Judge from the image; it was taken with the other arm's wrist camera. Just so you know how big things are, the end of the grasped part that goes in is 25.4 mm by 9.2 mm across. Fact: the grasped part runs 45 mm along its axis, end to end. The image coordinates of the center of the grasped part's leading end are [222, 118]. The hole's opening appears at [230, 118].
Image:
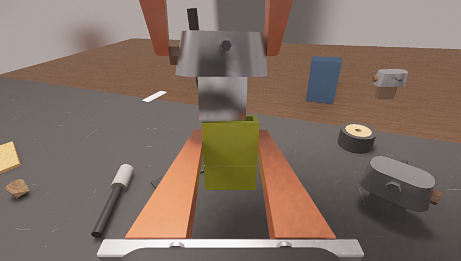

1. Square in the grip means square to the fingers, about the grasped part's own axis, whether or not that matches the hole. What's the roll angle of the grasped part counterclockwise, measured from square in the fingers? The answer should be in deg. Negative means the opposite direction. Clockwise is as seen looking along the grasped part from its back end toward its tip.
-2
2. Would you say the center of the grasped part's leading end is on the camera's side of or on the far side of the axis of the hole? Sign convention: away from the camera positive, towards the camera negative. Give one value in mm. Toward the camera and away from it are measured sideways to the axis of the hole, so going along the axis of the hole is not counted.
-1.4
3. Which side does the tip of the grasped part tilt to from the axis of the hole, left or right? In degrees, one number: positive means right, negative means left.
-1
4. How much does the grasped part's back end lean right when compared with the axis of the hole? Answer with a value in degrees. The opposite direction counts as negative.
1
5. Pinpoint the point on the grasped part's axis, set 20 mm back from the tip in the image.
[222, 83]
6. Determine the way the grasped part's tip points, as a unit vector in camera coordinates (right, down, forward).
[-0.02, 0.94, 0.34]
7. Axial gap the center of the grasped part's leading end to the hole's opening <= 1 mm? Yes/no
yes
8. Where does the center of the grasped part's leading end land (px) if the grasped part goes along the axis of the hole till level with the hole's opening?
[222, 119]
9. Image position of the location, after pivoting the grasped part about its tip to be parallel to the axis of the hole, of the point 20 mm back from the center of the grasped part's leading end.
[221, 83]
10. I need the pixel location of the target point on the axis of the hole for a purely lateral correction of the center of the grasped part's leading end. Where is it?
[230, 118]
